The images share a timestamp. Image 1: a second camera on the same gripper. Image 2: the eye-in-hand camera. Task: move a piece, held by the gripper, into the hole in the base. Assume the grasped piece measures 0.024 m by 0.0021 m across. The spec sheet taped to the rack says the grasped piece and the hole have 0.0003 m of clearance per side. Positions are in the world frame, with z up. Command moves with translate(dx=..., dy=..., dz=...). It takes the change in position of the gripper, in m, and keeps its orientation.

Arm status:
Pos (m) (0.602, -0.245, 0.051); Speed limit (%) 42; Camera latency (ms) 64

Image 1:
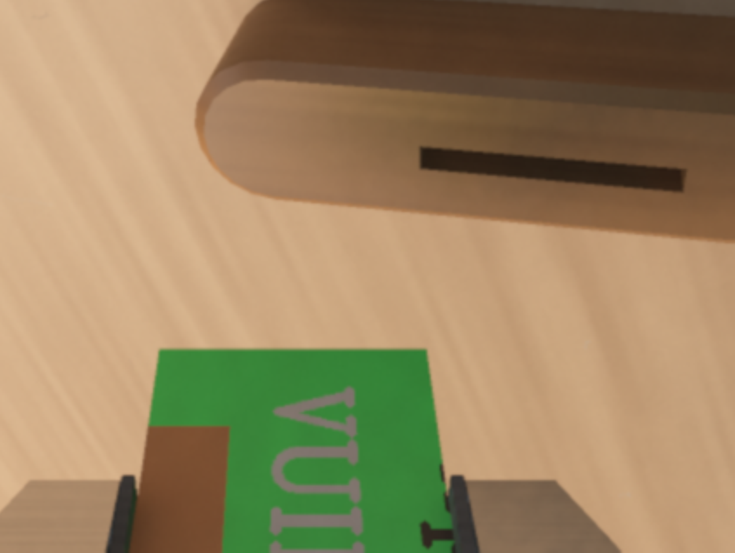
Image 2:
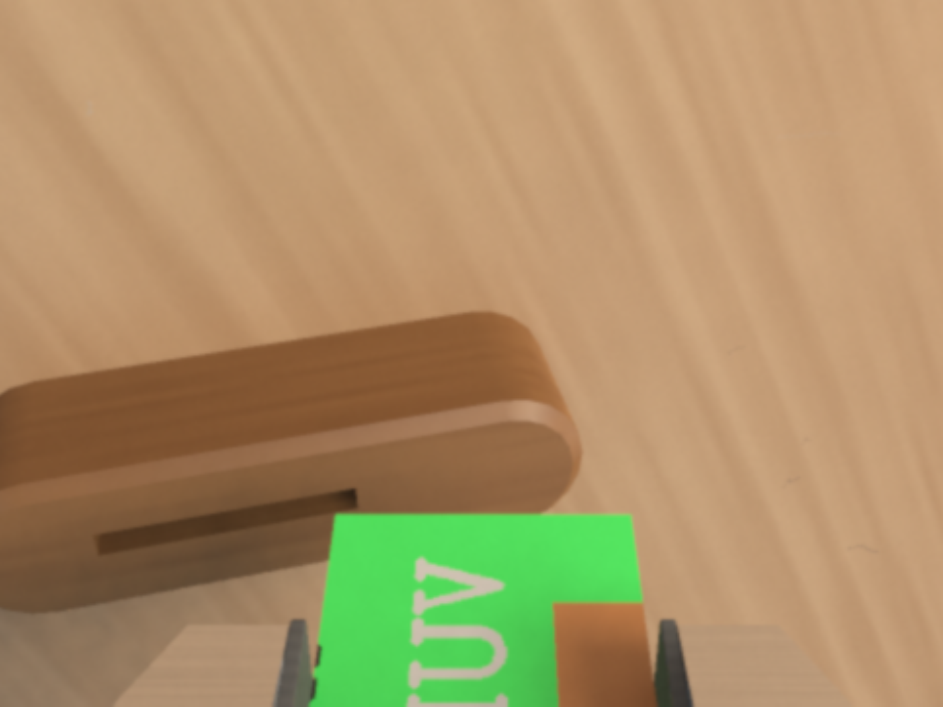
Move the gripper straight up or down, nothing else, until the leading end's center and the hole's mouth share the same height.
translate(dx=0.000, dy=0.000, dz=-0.018)

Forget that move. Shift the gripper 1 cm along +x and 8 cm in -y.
translate(dx=0.010, dy=-0.080, dz=0.000)

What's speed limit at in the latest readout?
42%
